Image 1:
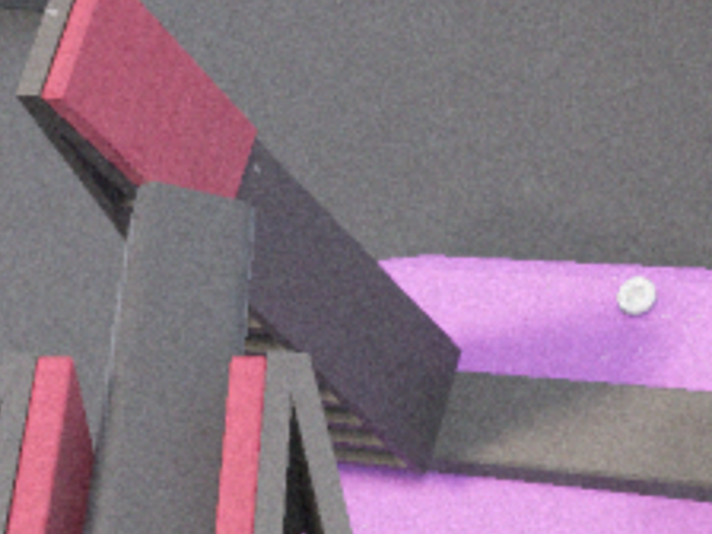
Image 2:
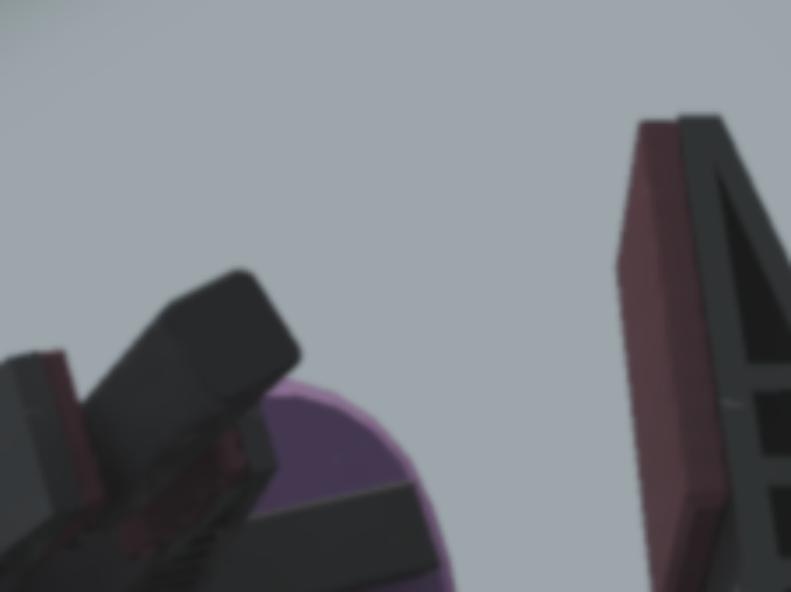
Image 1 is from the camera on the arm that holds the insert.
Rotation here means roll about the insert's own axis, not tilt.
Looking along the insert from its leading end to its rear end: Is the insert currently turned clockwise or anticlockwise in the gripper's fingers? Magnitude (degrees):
16.6° anticlockwise
